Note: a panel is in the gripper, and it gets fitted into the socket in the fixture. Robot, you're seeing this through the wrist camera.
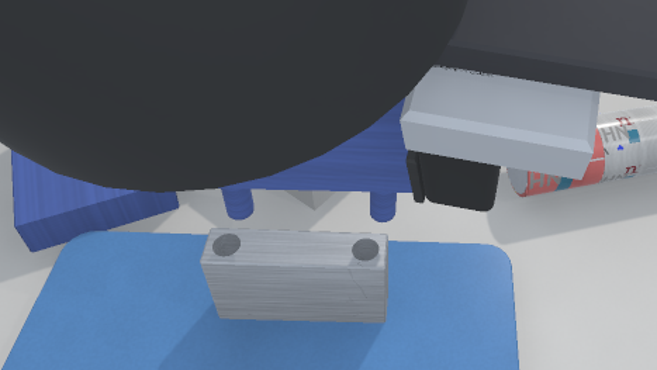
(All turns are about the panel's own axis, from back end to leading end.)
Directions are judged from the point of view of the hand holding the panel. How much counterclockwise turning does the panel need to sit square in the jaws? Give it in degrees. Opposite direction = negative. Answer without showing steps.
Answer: -13
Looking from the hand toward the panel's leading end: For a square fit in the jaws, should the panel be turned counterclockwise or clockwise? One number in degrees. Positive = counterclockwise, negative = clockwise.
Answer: -13
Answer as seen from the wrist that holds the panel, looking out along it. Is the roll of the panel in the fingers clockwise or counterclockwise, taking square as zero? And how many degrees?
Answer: counterclockwise, 13 degrees
